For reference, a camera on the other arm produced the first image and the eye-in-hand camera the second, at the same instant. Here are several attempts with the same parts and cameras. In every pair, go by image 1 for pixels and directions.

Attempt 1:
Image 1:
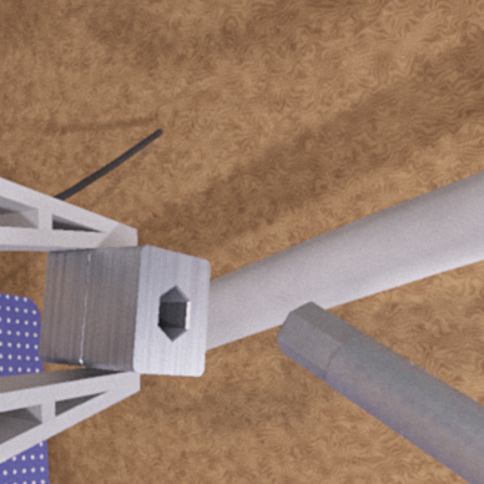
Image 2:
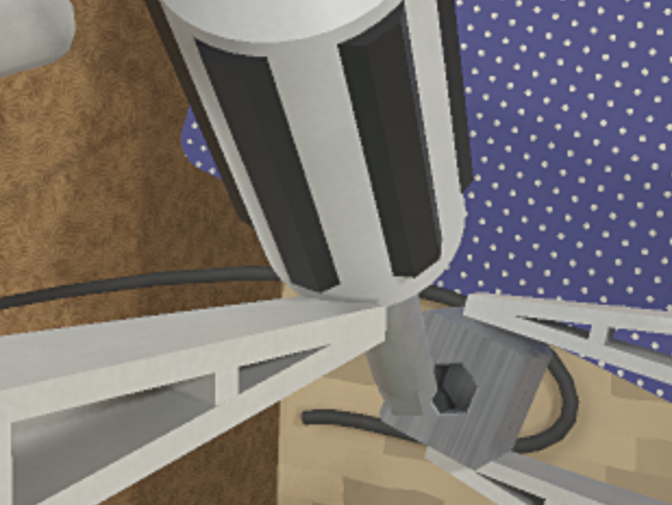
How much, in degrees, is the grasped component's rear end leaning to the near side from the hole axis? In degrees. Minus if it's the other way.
1
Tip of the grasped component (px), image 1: x=293, y=325
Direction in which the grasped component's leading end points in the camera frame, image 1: [-0.60, -0.46, 0.65]

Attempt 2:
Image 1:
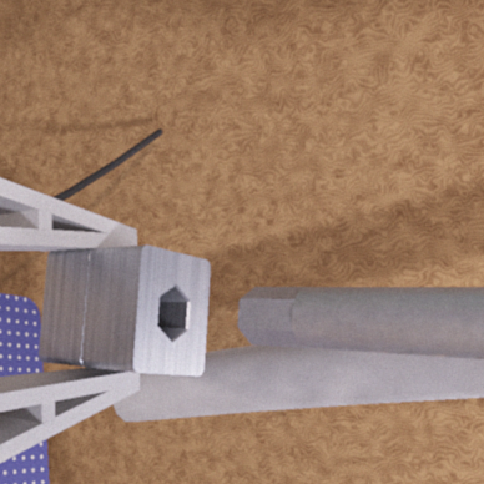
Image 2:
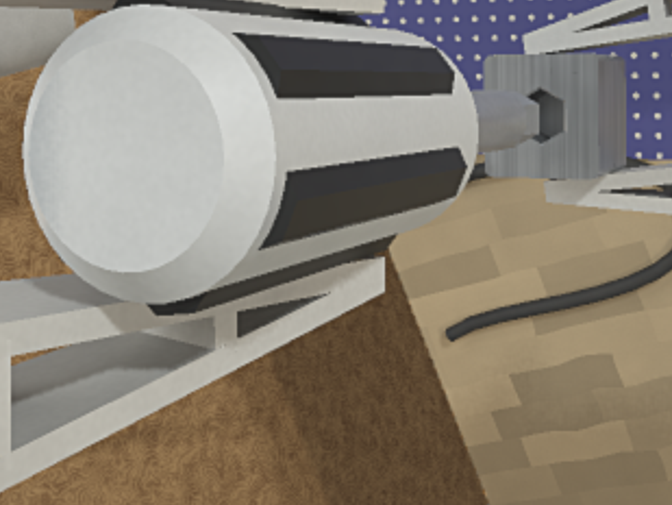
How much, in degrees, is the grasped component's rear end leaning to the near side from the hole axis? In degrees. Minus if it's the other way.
0
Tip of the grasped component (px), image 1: x=250, y=315
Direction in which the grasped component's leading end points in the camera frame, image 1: [-0.72, 0.01, 0.70]

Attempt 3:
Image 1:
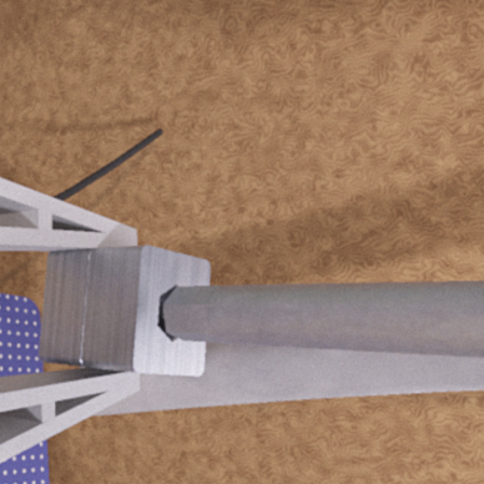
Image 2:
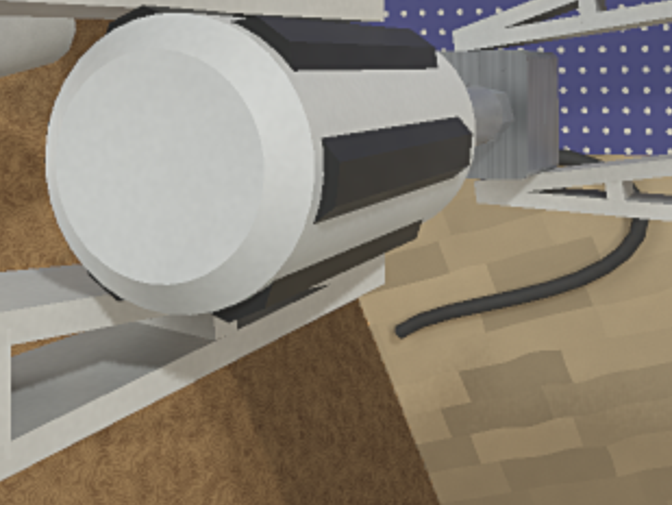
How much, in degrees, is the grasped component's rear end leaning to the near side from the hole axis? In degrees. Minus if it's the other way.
2
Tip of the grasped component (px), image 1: x=177, y=313
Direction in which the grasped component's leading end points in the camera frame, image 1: [-0.69, 0.03, 0.72]

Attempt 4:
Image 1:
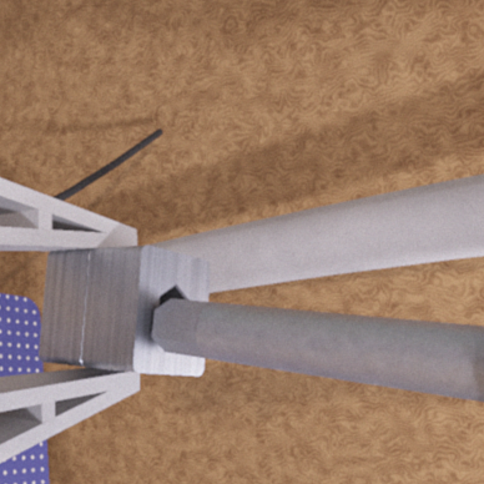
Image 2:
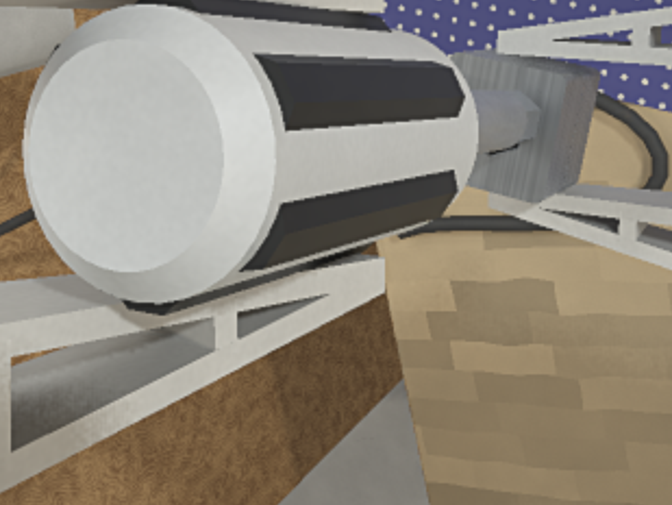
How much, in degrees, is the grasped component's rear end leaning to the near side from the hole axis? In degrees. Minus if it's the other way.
0
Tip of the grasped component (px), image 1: x=165, y=324
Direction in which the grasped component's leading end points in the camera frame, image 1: [-0.71, -0.05, 0.70]
